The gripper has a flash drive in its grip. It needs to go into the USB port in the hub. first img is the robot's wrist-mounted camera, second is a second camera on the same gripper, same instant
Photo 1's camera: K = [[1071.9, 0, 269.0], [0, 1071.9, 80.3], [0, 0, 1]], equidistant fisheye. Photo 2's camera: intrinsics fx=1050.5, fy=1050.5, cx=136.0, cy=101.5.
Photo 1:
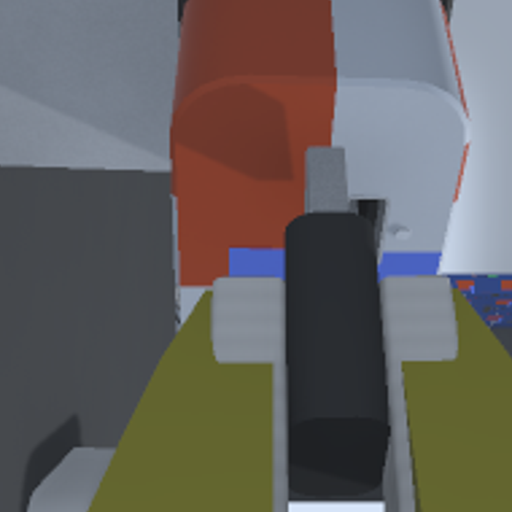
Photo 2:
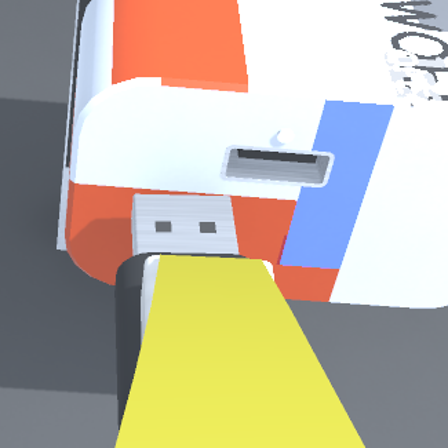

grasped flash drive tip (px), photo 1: [323, 180]
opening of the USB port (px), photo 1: [363, 232]
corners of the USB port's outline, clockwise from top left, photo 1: [349, 198], [387, 199], [376, 263], [341, 263]
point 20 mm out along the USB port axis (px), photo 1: [373, 355]
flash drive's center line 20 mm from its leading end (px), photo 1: [330, 313]
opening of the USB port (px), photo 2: [277, 166]
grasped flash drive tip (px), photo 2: [180, 206]
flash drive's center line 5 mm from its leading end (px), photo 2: [183, 236]
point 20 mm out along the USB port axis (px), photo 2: [296, 291]
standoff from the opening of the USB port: 2.1 mm
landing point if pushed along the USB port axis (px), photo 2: [179, 195]
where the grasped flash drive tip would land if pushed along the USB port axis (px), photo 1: [323, 169]

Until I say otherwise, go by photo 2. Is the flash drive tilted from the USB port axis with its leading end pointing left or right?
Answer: left

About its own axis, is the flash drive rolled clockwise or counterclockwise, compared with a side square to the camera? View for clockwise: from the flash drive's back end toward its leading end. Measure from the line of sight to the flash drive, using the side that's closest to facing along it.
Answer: clockwise

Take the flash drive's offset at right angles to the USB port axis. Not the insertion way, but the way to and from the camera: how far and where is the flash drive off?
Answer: 3.4 mm too far from the camera

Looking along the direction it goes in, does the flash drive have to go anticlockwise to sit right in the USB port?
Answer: No

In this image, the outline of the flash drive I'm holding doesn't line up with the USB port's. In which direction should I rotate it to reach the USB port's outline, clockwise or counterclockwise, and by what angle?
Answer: Clockwise, 2°.

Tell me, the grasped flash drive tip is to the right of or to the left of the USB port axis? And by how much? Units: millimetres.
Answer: 12.3 mm left

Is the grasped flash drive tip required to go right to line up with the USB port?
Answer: yes
